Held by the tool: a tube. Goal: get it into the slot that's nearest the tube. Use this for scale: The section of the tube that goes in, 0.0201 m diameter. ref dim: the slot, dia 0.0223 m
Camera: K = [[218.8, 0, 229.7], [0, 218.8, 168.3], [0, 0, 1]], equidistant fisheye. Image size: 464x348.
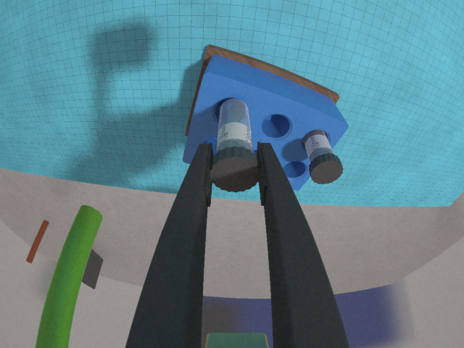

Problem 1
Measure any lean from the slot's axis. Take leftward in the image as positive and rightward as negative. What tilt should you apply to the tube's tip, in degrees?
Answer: -2°
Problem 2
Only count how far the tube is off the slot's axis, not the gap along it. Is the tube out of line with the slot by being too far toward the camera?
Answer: Yes
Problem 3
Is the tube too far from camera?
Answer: No
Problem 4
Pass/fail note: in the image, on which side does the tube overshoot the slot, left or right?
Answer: Right
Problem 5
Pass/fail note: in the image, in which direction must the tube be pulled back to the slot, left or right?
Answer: Left
